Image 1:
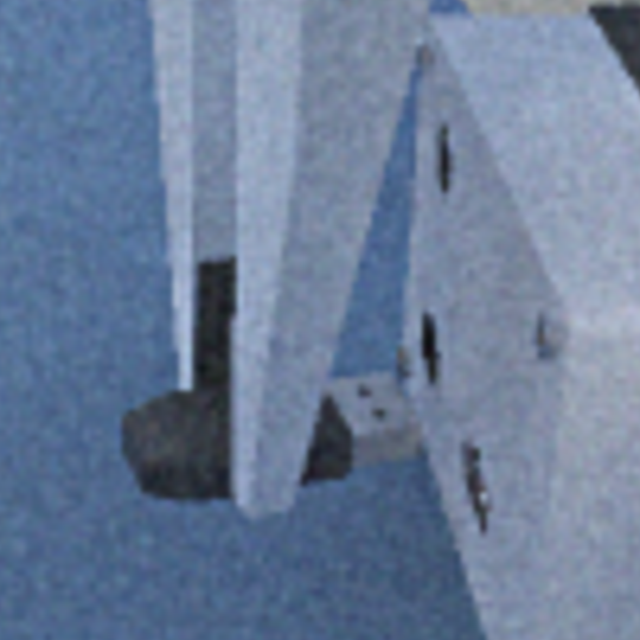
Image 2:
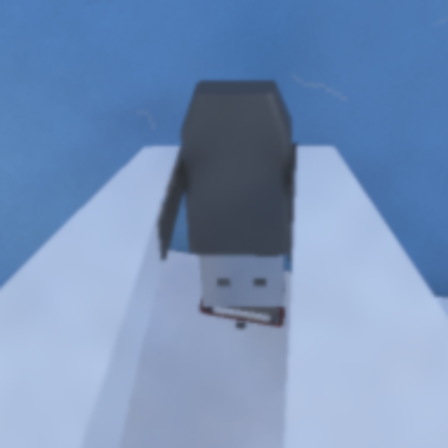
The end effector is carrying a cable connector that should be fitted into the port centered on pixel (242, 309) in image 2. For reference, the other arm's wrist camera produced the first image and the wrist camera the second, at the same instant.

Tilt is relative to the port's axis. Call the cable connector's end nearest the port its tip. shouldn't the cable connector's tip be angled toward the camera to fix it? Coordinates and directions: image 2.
yes
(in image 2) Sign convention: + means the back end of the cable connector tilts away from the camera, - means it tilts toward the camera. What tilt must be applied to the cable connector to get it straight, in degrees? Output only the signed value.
+3
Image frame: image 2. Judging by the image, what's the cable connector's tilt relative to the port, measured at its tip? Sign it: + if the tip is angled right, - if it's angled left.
11°
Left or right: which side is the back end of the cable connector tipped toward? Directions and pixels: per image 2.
Left
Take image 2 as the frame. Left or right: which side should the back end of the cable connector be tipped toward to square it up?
Right
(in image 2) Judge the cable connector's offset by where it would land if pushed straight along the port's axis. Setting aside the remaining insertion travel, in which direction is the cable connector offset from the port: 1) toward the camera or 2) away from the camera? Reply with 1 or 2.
1
